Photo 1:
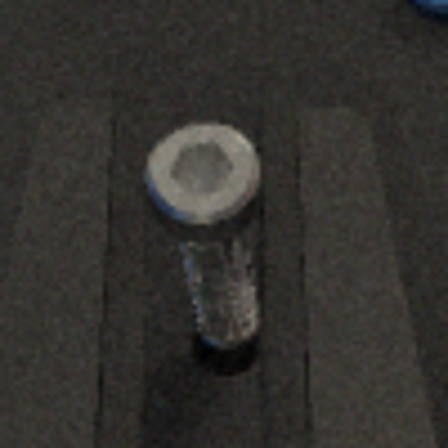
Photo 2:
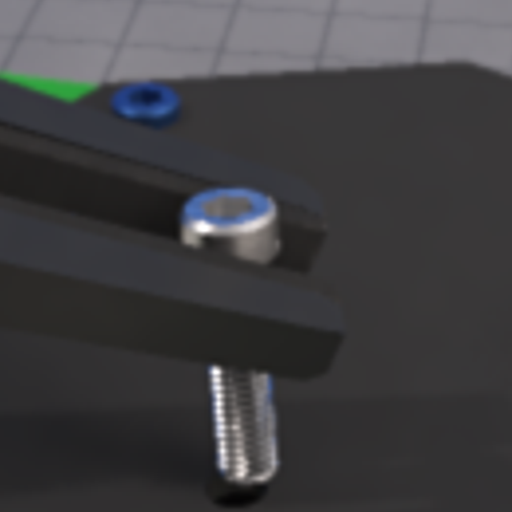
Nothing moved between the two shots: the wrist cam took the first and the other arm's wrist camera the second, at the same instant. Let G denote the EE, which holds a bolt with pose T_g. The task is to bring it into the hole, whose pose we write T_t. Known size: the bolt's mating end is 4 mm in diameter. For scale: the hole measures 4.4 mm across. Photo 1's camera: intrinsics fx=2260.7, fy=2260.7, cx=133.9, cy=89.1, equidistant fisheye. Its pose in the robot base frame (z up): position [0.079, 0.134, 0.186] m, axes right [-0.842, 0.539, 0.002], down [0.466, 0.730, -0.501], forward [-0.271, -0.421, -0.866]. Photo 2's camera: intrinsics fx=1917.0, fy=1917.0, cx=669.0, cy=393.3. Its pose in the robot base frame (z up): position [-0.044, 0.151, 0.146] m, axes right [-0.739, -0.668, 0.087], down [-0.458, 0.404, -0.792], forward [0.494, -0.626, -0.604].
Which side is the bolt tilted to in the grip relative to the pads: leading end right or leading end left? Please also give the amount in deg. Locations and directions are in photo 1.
Right, 6°
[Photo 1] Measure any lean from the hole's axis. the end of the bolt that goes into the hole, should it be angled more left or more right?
left
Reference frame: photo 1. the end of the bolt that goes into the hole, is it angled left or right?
right
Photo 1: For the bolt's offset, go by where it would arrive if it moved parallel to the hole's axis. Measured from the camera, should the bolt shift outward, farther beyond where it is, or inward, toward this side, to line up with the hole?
Inward
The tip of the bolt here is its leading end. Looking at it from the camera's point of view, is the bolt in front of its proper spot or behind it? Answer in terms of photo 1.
behind
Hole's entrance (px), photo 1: (225, 344)
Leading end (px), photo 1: (226, 320)
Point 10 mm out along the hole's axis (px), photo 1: (231, 276)
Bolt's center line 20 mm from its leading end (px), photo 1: (202, 173)
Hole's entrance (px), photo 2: (236, 488)
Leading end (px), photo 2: (248, 469)
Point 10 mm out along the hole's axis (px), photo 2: (229, 376)
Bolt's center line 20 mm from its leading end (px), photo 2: (228, 214)
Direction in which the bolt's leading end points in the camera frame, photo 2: [-0.05, 0.85, 0.53]
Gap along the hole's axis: 1.7 mm
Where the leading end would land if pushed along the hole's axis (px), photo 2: (249, 487)
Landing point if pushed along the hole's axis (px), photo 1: (225, 331)
